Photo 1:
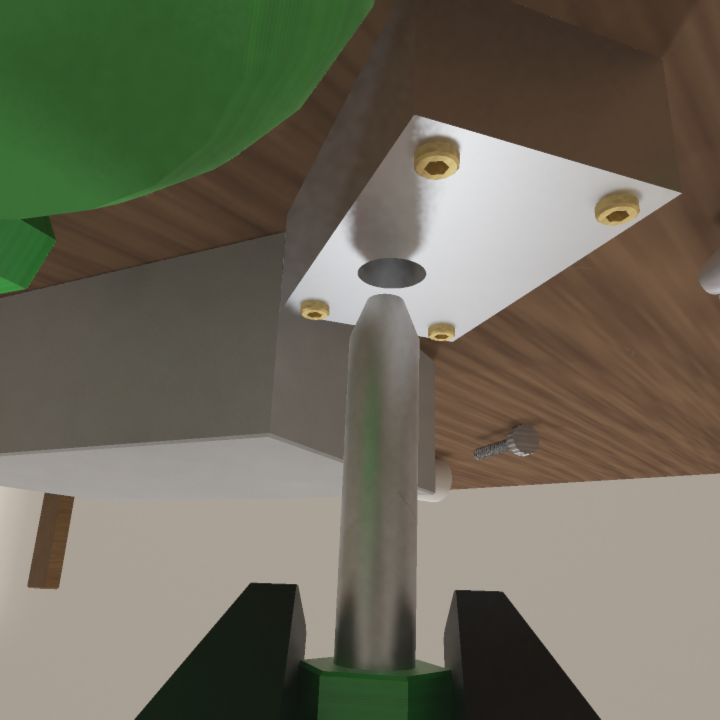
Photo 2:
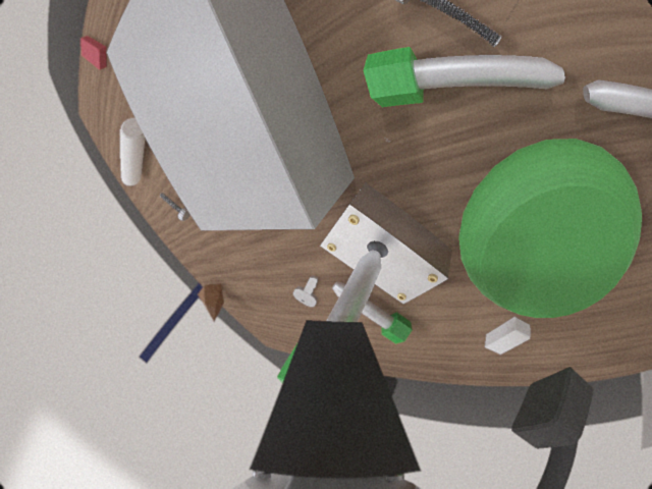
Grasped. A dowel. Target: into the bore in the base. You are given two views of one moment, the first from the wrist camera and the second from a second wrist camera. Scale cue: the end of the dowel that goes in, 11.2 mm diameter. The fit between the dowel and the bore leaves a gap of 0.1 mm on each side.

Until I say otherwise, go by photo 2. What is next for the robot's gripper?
Move the dowel 0.9 mm away from the viewer. Then guide it straight in.
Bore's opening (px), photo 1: [391, 274]
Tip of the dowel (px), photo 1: [385, 301]
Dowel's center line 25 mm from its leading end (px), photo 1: [380, 454]
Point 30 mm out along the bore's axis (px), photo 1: [388, 454]
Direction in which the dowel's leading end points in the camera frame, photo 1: [0.04, -0.95, 0.32]
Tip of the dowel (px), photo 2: [374, 254]
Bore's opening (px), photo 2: [377, 249]
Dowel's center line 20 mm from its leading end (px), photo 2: [359, 286]
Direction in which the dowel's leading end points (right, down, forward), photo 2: [0.44, -0.65, 0.62]
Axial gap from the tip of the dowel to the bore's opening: 4.9 mm
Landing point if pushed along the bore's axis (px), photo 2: [377, 248]
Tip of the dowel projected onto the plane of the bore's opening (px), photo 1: [386, 274]
